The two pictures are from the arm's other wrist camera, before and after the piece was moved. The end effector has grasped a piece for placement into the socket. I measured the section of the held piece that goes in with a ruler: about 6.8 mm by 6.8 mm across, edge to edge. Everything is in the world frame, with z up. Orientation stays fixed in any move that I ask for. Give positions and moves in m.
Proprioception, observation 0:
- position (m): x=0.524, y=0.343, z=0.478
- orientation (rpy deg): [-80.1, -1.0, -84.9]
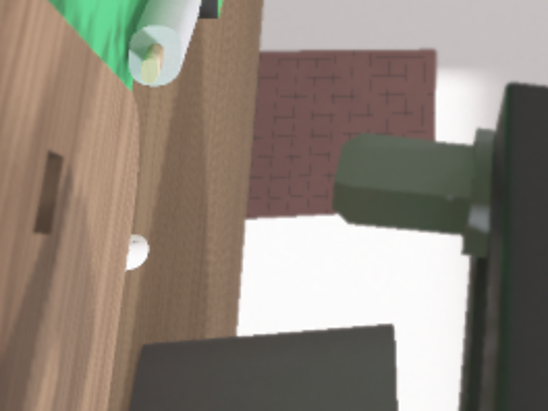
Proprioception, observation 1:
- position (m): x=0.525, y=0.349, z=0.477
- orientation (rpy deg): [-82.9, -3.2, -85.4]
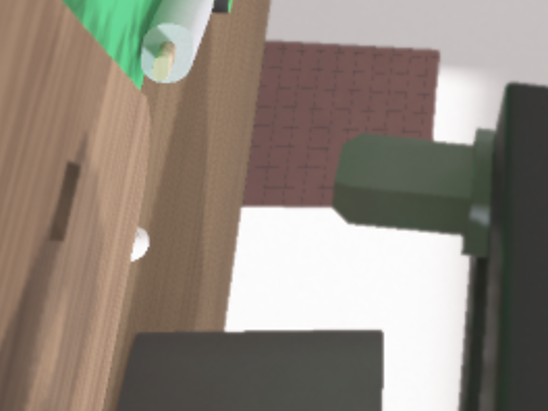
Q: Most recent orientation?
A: [-82.9, -3.2, -85.4]
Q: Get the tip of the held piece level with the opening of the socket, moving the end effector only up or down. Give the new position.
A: x=0.525, y=0.349, z=0.451
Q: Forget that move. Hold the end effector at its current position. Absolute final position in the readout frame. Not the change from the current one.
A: x=0.525, y=0.349, z=0.477
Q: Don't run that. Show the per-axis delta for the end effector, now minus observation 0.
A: x=0.001, y=0.006, z=-0.001
